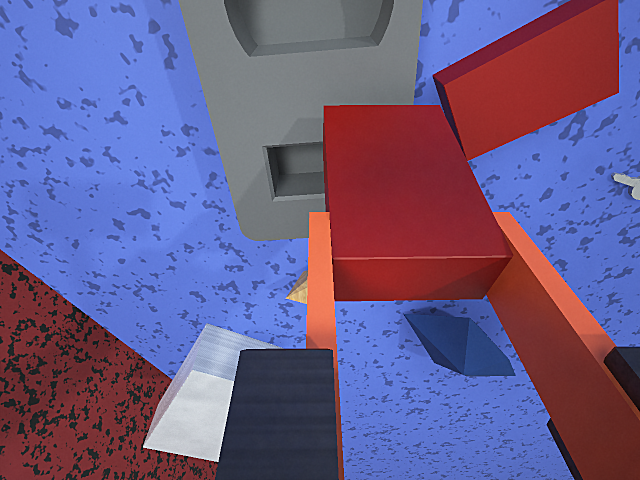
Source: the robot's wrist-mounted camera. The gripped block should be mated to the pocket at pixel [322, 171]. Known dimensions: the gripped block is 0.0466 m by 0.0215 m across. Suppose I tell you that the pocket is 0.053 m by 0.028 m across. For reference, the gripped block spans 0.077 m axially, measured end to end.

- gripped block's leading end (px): [377, 128]
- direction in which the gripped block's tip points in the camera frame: [-0.02, -0.76, 0.65]
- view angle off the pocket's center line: 27°
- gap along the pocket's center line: 15.0 mm
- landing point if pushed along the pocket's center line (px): [373, 116]
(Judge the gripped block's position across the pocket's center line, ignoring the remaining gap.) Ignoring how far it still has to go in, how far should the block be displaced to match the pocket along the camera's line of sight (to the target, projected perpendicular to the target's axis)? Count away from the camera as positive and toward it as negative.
+21.8 mm
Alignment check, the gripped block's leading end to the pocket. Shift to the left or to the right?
left
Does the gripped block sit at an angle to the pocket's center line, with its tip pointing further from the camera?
no
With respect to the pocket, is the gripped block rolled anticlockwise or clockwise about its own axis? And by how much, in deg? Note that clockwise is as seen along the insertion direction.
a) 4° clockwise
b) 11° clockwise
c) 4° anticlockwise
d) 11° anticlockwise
a
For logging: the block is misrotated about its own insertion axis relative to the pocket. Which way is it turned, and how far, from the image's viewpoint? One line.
clockwise 4 degrees
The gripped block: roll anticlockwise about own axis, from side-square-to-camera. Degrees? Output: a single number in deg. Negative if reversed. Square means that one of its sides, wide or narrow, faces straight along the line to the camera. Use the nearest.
-19
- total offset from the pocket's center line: 35.9 mm
